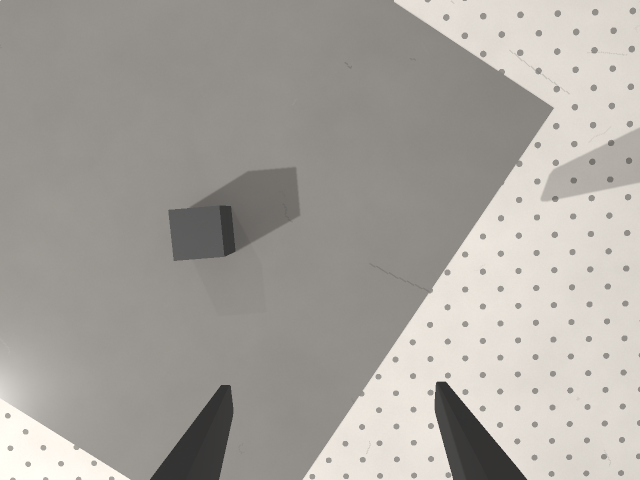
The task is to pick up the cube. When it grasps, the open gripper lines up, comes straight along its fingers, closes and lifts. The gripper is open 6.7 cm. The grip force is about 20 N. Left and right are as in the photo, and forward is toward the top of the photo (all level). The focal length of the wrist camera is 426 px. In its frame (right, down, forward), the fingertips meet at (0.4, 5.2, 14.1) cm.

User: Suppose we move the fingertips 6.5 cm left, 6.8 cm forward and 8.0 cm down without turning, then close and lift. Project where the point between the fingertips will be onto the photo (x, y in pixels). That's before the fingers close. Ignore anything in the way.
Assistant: (203, 196)

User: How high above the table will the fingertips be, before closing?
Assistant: 1.1 cm

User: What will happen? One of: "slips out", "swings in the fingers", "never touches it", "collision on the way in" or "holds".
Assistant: holds

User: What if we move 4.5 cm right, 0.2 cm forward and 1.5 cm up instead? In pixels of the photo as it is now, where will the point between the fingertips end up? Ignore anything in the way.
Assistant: (487, 414)

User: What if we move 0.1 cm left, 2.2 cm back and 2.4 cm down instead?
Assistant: (328, 422)

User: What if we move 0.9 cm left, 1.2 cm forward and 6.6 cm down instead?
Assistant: (312, 312)

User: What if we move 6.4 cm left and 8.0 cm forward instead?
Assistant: (132, 152)

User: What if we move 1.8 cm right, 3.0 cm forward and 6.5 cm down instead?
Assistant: (369, 274)

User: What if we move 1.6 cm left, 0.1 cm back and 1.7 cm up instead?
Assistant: (280, 424)

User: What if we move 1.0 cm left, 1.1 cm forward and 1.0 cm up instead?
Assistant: (300, 374)
